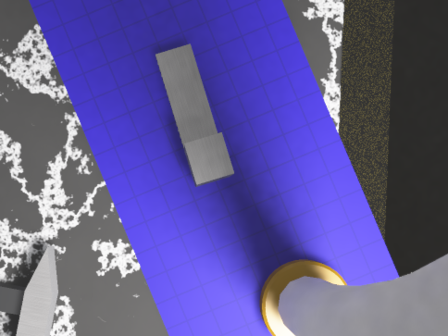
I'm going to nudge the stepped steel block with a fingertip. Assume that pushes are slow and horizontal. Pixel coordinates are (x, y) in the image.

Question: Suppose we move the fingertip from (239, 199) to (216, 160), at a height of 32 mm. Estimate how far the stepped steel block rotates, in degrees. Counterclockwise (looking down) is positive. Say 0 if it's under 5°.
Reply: 0
